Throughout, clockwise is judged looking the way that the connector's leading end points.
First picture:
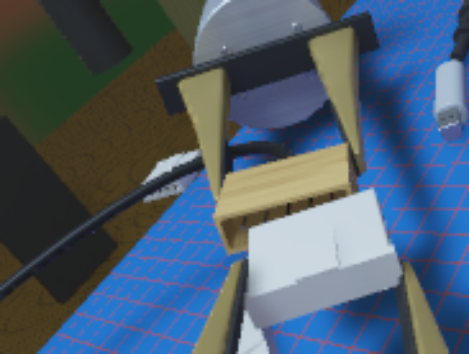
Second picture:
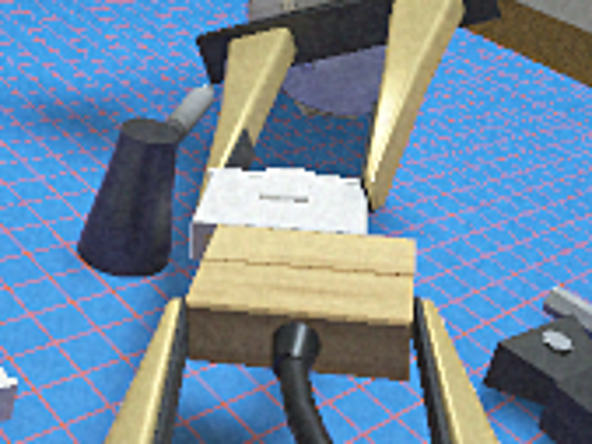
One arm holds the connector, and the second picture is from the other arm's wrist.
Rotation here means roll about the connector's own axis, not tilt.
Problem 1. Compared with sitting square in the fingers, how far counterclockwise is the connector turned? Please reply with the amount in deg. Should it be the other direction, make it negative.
19
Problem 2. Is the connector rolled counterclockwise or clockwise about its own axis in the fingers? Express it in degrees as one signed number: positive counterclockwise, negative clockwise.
19
